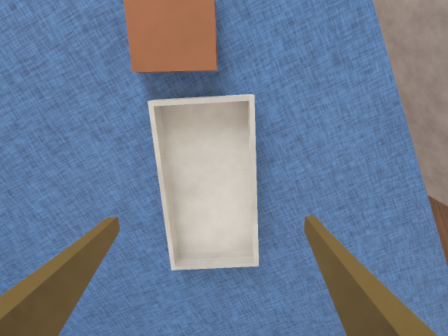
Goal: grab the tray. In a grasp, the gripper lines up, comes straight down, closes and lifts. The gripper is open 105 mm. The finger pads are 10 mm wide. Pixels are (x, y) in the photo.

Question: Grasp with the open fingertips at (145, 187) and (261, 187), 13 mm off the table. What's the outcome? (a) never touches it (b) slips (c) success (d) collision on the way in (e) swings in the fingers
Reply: c
